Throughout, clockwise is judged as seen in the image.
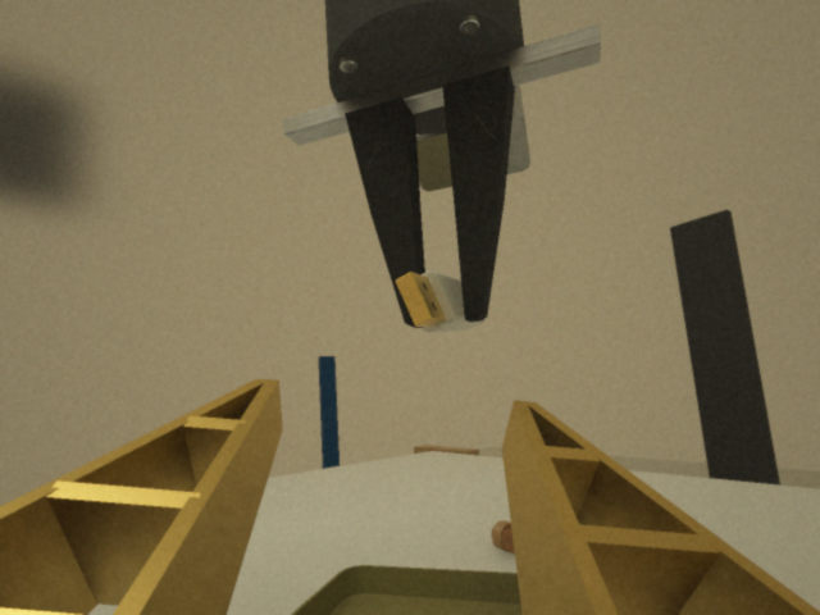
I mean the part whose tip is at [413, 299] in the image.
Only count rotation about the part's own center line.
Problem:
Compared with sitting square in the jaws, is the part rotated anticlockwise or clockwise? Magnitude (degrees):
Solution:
Anticlockwise, 19 degrees
